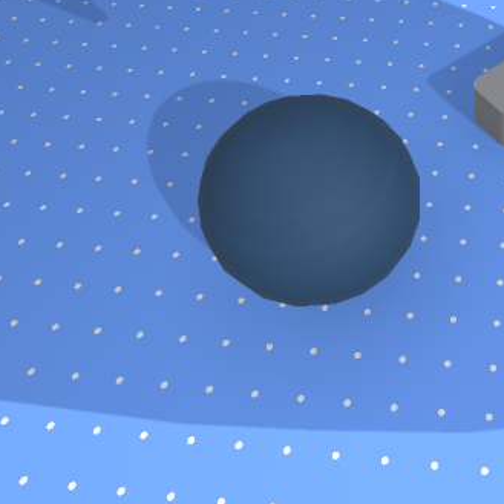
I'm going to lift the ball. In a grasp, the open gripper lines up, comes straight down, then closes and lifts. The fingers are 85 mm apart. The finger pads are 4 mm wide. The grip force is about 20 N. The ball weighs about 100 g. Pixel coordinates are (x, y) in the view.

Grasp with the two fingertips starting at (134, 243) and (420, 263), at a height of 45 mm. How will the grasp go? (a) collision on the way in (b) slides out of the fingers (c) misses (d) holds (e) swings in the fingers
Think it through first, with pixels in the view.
Way in: clear.
The fingers overlap it by 15 mm from their tips.
They meet a corner or a slope.
That's too steep for friction to hold.
Answer: b
